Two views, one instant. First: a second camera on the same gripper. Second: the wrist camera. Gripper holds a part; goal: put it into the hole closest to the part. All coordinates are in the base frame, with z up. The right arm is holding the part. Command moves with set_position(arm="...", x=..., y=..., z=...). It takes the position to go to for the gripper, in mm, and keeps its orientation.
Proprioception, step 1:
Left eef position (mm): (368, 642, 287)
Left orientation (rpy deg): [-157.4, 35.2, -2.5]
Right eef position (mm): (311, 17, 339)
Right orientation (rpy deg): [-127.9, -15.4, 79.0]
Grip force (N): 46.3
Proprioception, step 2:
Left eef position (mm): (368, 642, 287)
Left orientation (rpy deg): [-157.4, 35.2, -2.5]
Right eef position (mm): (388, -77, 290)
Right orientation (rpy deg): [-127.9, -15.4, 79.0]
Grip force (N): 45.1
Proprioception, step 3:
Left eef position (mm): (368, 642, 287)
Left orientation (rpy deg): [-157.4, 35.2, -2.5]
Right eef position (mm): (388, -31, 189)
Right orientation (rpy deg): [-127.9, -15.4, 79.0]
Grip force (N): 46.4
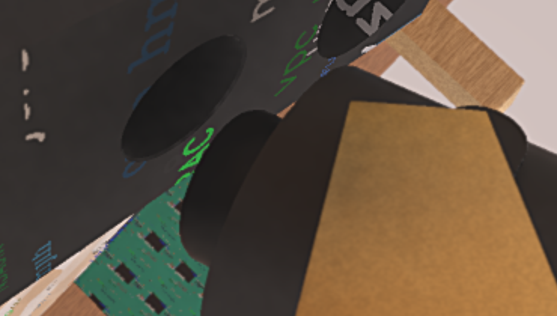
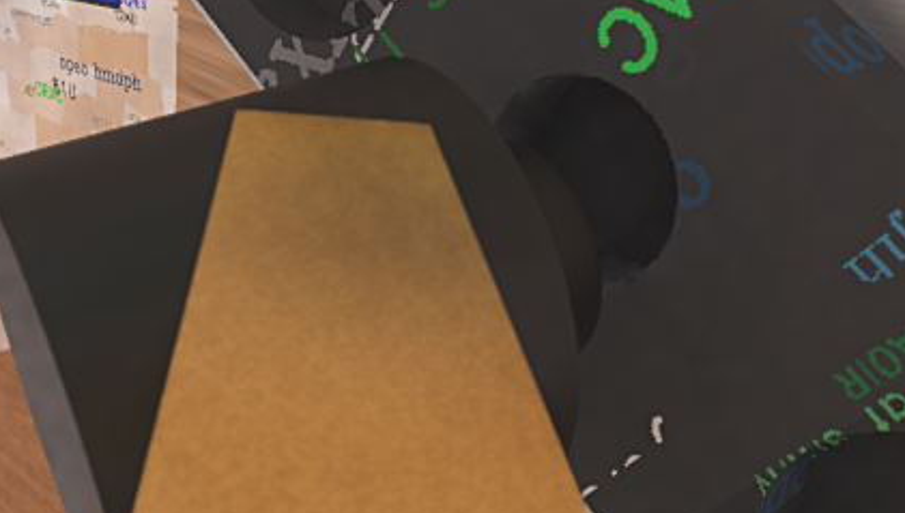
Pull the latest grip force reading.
46.4 N
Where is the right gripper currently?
(388, -31, 189)
